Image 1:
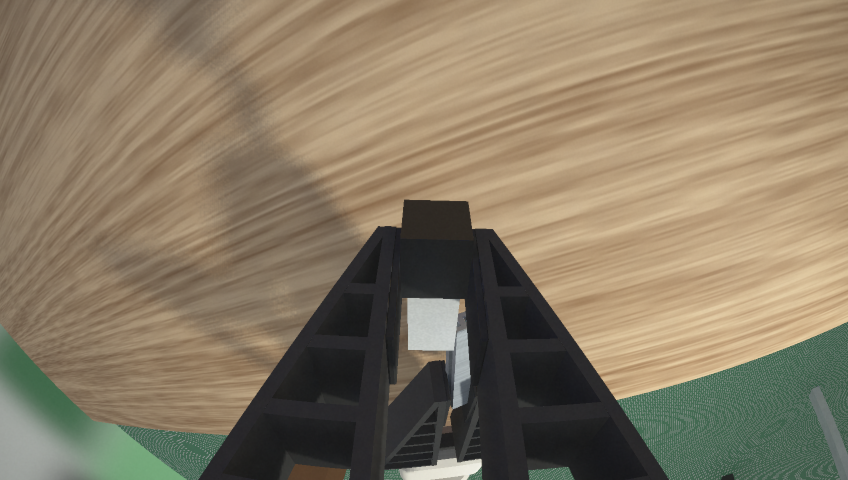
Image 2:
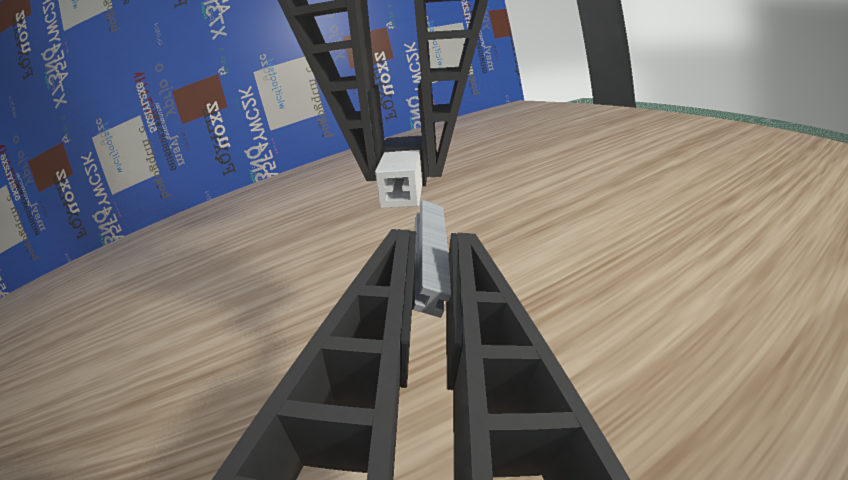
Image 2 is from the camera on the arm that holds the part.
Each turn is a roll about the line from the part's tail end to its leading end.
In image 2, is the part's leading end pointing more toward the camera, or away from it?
Away
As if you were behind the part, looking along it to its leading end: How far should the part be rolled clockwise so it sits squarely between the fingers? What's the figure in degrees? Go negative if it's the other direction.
-17
